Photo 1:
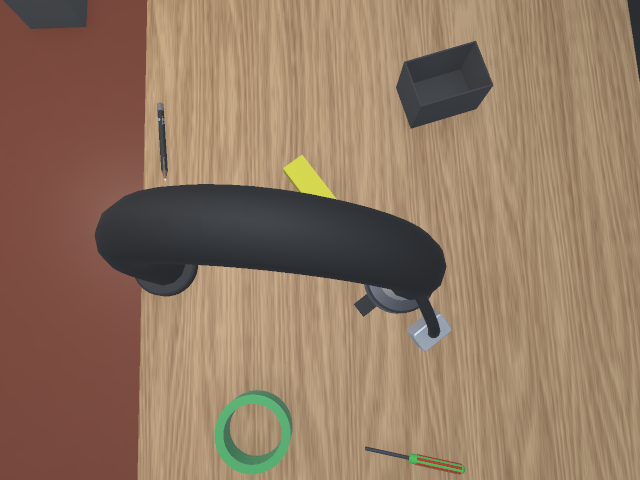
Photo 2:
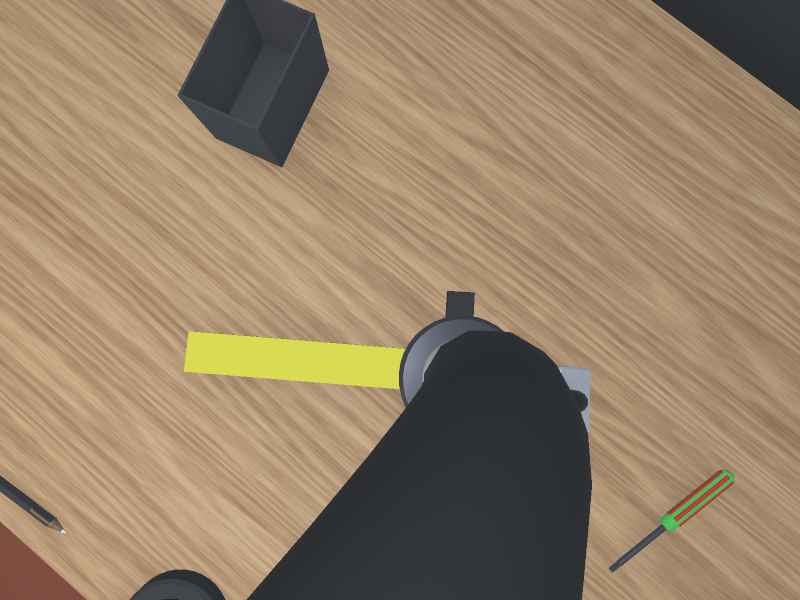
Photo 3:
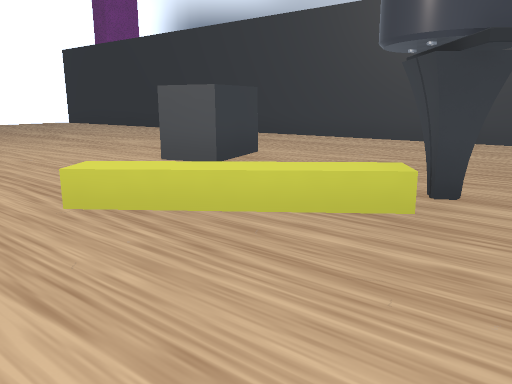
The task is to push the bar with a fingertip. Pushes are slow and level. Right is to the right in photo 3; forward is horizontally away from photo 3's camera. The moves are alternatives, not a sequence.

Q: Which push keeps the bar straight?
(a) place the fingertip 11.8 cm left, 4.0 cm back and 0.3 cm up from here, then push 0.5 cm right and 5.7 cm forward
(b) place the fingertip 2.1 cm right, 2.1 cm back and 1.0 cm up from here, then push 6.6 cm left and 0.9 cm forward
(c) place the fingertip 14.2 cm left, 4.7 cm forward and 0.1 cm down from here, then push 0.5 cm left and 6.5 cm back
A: (b)
